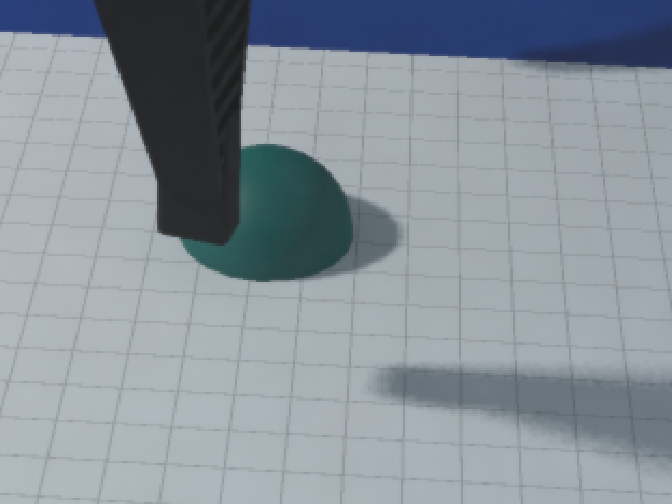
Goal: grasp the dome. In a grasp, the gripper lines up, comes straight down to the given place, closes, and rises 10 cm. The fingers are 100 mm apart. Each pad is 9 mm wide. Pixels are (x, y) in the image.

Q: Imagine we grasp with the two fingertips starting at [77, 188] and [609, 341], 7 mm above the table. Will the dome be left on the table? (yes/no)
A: yes
